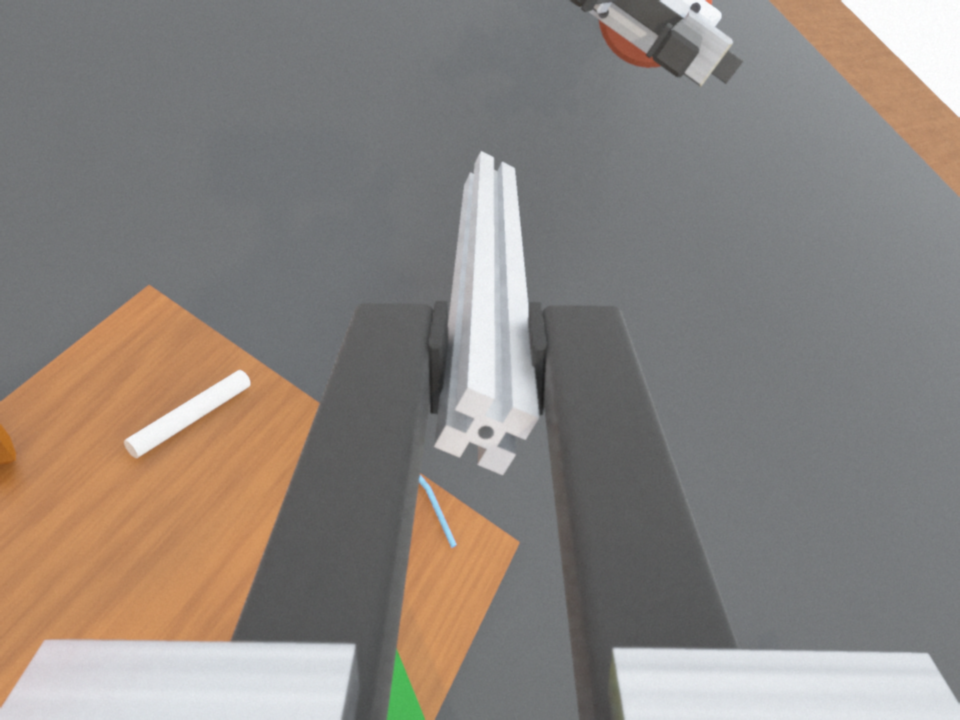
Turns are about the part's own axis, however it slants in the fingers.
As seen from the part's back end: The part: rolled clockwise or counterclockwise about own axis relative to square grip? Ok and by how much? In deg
26° clockwise
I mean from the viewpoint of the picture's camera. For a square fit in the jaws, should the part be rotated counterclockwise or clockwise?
counterclockwise
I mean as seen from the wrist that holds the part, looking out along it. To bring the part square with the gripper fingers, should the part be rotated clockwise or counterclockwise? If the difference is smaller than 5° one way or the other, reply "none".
counterclockwise
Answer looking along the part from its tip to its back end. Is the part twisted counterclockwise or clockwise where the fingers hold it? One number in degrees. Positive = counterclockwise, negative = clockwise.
26
